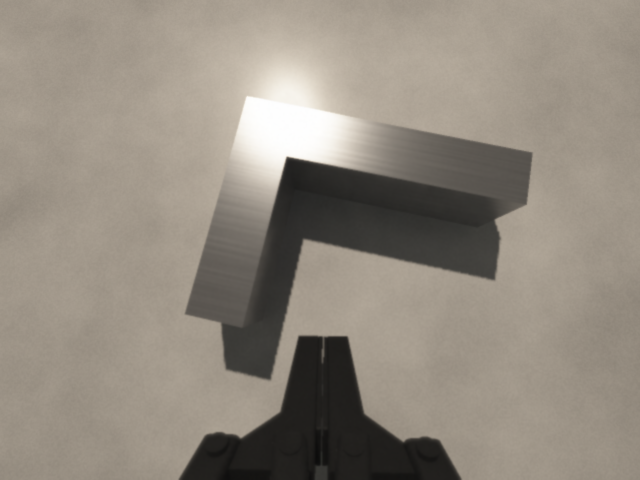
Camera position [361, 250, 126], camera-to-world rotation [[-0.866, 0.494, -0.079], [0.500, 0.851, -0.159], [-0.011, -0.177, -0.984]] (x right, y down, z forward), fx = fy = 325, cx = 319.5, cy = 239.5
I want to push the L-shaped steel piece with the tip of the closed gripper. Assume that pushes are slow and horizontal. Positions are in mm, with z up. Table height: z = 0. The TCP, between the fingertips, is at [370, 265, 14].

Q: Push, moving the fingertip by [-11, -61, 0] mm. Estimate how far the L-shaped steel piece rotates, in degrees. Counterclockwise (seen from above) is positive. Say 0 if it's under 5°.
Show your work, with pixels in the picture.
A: The push goes from [323, 351] to [266, 182].
In the picture, it goes mostly up.
The center of mass is at [329, 194].
The push's line passes left of the center of mass.
Pushing up, left of the center of mass, turns it clockwise.
Answer: -28

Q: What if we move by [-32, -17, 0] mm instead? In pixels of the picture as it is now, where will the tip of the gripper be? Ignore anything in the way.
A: [376, 258]
